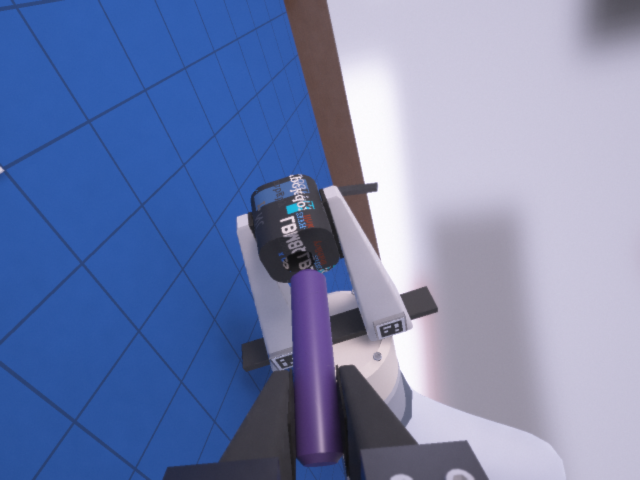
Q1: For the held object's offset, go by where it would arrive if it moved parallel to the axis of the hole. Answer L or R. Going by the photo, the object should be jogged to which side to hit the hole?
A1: L
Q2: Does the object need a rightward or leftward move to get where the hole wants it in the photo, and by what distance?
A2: Leftward, 1.7 mm
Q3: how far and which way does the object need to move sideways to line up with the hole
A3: 1.7 mm left
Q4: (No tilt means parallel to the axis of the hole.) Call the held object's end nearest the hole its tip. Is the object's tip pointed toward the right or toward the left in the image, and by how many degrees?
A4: Toward the right, 9°
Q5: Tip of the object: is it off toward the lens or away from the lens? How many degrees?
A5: Toward the lens, 2°
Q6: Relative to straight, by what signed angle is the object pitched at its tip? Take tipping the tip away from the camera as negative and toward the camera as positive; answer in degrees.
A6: +2°
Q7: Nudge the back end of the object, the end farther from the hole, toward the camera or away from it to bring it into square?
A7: Toward the camera
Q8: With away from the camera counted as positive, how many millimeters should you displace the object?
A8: 7.7 mm
